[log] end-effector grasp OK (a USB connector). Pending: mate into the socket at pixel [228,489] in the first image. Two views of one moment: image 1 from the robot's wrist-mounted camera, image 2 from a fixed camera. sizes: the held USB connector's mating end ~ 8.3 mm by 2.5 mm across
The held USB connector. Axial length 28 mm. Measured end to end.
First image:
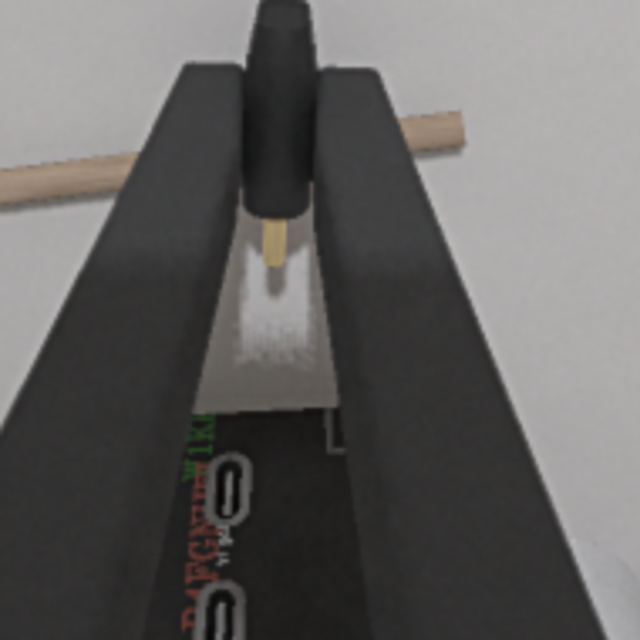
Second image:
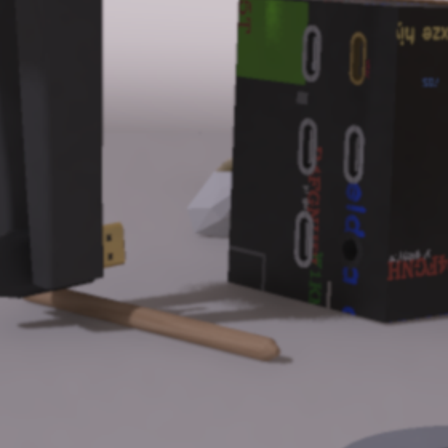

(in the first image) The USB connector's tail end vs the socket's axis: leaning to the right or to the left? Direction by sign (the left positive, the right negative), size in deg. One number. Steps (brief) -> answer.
Tip at (274, 247)
20 mm back along its center line: (280, 84)
If it were straight, that would be at (262, 95)
The difference has a component of 19.7 px to the right
At about 9.55 px/mm, that's 19.7 / 9.55 = 2.1 mm
Its tail end leans asin(2.1 / 20) = 6° that way, so its tip points to the left
Answer: -6
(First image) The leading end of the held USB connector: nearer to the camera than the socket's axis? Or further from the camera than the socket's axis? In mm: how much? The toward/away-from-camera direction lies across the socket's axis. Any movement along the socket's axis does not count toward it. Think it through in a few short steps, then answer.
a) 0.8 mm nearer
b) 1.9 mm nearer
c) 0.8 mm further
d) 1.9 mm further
The first image: tip at (274, 247), socket at (228, 489)
The second image: tip at (122, 242), socket at (304, 239)
Let g be the gap along the axis, d the offset away from the first image's camera, and s the offset to the right in the first image
s ≈ 7.8 mm
In the first image it looks 23.9 mm out along the axis: 0.67 g + 0.74 d - 0.02 s = 23.9
In the second image it looks -2.7 mm across the axis (down is positive): 0.99 d - 0.1 s = -2.7
Solving: g = 38.0 mm, d = -1.9 mm
Answer: b
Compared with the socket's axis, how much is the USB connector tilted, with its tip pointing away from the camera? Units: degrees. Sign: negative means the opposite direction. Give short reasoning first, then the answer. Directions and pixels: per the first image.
If it were straight, the USB connector would be seen about 51° from end-on
It's seen about 58° from end-on
Its tail end leans 58 - 51 = 7° further from the camera, so its tip points nearer to the camera
Answer: -7
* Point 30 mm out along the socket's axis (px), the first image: (208, 300)
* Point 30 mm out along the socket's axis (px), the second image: (181, 251)
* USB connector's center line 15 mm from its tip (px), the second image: (49, 257)
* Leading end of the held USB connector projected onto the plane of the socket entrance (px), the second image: (279, 228)
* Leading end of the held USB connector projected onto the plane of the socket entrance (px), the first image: (292, 493)
